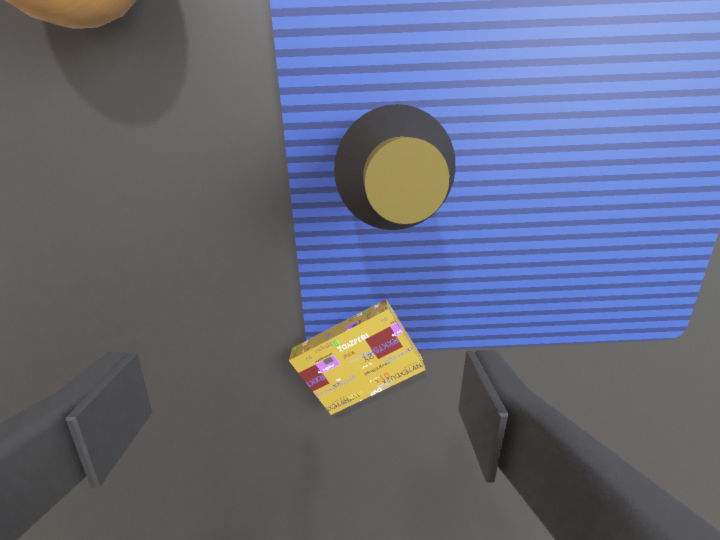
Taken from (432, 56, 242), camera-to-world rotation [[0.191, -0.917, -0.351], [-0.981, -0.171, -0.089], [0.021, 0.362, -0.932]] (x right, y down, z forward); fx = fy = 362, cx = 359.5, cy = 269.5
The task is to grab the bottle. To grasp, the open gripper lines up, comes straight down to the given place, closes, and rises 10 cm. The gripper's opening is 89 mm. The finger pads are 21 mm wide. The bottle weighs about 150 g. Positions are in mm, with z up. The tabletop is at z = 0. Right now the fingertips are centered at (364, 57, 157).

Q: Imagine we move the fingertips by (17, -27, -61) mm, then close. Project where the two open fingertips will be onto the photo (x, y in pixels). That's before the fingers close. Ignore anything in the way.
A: (287, 266) and (493, 266)

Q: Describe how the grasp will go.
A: The fingers miss it, and close on air.

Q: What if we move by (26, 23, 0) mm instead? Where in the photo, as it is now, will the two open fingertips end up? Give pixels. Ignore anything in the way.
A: (48, 286) and (403, 286)

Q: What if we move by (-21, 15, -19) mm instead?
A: (132, 389) and (388, 387)

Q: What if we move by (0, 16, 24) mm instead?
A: (9, 445) and (423, 440)

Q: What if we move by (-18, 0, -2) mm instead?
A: (150, 427) and (442, 424)
